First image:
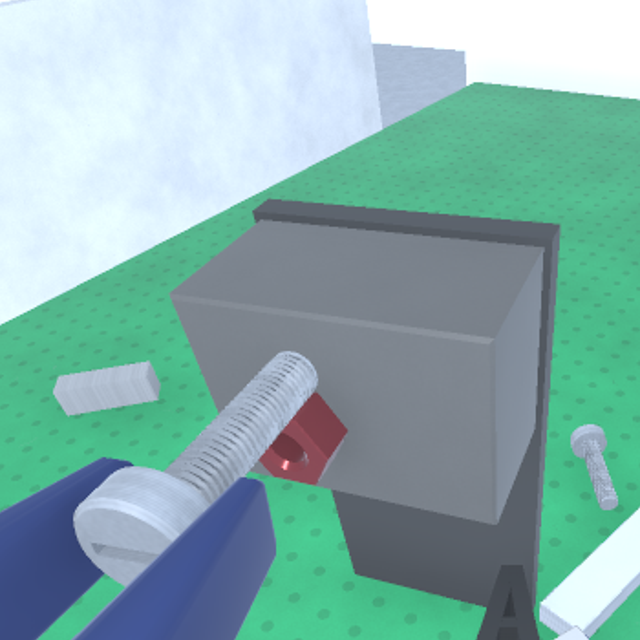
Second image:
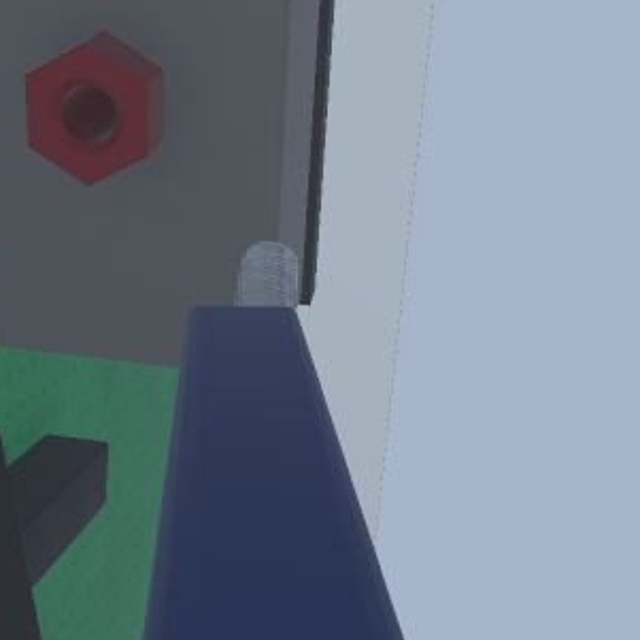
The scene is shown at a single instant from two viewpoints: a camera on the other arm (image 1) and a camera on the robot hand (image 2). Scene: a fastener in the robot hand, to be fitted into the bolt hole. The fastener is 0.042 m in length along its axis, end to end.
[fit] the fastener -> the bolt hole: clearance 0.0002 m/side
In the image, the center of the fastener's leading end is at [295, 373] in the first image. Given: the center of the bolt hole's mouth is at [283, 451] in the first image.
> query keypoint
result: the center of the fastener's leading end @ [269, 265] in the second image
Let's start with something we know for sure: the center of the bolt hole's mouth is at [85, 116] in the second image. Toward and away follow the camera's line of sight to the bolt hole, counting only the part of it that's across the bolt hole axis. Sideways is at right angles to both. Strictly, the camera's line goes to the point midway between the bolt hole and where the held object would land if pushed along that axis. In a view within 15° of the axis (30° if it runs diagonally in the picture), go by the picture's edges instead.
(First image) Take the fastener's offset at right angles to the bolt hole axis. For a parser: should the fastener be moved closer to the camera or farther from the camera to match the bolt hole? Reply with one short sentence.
It should be moved farther from the camera.
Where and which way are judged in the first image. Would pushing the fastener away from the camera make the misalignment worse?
No
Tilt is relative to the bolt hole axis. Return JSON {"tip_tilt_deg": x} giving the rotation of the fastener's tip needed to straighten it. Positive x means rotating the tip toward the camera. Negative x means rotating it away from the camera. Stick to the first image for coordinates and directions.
{"tip_tilt_deg": 8}
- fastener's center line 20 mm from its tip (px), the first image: [232, 444]
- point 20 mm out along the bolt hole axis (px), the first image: [230, 520]
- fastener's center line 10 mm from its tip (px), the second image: [265, 301]
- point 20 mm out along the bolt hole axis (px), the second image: [37, 155]
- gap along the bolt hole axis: 9.5 mm
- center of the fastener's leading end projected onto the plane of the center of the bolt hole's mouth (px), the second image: [280, 242]
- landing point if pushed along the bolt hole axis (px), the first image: [322, 341]
